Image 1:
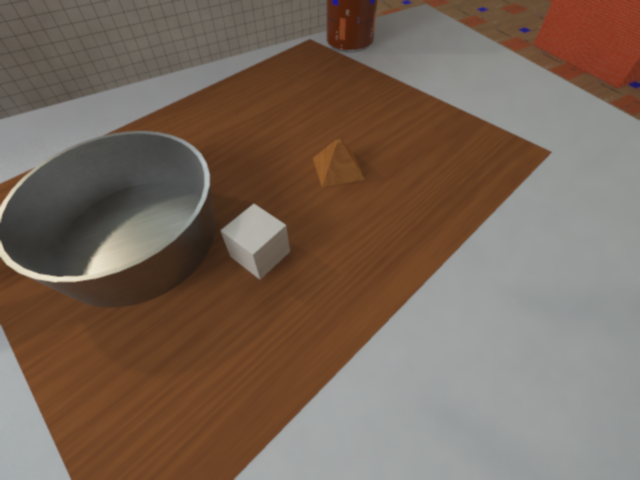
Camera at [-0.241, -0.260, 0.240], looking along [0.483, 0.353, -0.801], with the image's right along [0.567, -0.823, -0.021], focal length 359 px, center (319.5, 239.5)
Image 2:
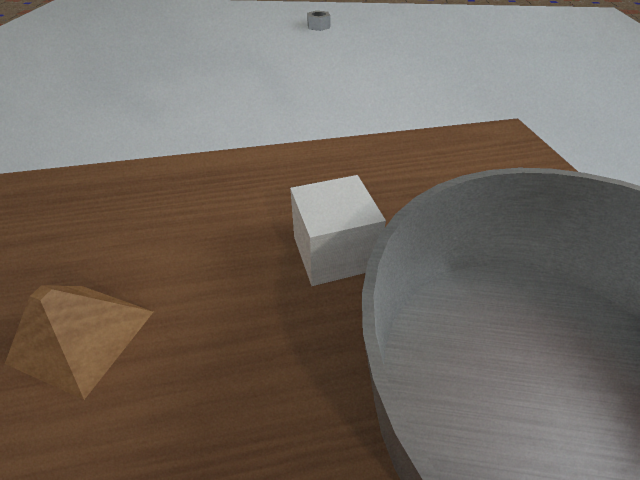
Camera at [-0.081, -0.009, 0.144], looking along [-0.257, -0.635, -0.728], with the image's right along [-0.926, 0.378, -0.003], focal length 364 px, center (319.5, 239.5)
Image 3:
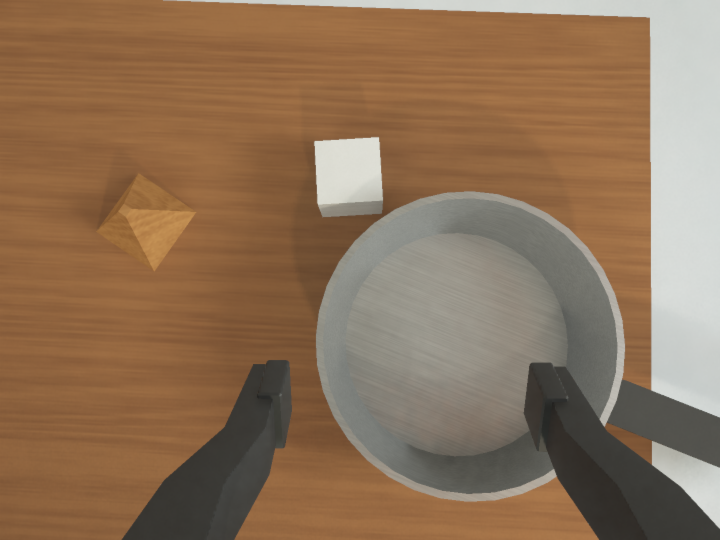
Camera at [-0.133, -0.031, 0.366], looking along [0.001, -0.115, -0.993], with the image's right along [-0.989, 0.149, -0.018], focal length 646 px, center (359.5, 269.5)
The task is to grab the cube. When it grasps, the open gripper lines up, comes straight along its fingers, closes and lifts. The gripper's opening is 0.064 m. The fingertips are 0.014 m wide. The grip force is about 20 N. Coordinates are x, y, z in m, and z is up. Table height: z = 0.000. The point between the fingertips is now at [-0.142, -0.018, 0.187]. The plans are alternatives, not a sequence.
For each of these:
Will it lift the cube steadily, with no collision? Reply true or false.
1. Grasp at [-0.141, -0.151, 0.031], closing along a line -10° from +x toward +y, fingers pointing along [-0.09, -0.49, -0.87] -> false
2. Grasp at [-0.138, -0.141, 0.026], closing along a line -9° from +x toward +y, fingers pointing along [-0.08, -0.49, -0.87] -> true
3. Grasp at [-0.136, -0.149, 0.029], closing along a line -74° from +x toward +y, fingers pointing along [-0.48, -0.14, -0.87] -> false
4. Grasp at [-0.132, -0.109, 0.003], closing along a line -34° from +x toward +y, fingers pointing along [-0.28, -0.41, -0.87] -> false
